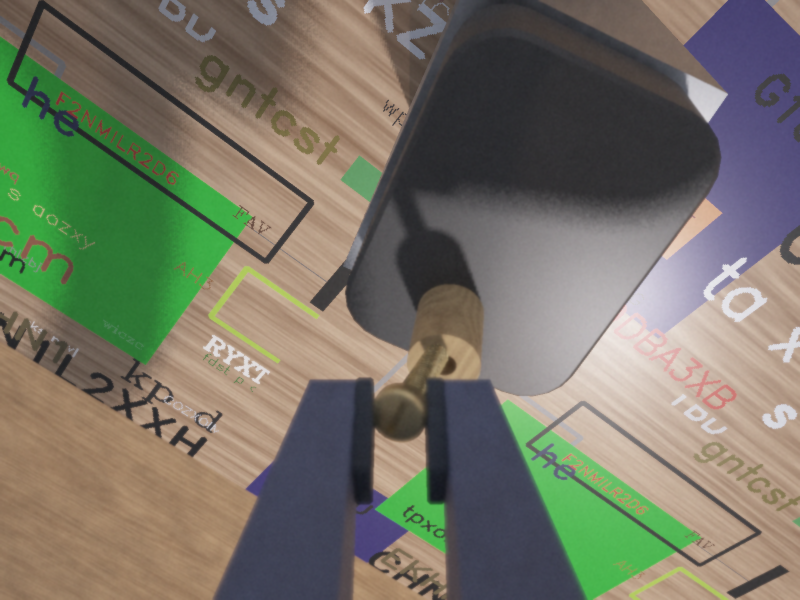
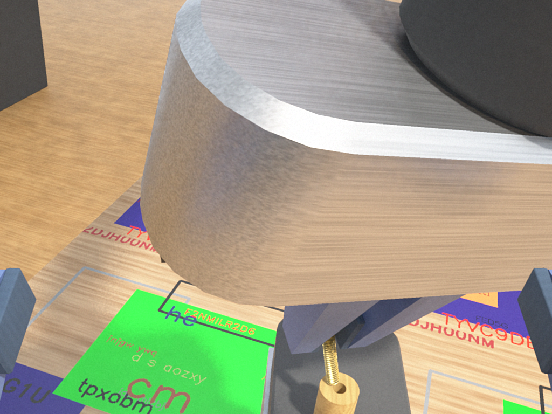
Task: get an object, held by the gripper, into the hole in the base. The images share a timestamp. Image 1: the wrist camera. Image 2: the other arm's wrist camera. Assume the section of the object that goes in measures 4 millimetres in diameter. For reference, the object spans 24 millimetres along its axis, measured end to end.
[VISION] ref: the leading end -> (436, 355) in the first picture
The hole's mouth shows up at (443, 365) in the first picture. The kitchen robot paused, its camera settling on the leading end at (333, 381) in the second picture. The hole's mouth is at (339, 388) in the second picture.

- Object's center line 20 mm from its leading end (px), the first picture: (404, 404)
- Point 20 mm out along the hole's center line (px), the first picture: (431, 450)
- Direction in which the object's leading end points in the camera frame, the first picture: [0.27, -0.27, 0.92]
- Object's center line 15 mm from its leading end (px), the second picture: (328, 340)
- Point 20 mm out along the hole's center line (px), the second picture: (350, 341)
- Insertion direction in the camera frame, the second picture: [-0.10, 0.83, 0.54]
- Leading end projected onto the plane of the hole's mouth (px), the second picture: (332, 382)
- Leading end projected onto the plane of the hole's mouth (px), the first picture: (437, 352)
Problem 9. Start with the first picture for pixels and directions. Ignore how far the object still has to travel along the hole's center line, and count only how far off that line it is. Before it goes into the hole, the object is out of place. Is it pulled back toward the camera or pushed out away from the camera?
Pulled back
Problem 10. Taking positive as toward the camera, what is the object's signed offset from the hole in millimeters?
+2.3 mm
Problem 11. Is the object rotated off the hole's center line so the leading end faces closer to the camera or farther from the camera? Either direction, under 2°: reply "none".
Farther
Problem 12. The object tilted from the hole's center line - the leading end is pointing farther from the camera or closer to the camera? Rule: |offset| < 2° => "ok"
Farther
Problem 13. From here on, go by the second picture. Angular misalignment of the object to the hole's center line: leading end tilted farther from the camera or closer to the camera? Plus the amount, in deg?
Closer, 8.3°
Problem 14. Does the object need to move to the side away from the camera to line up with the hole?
No
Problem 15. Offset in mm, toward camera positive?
-1.3 mm
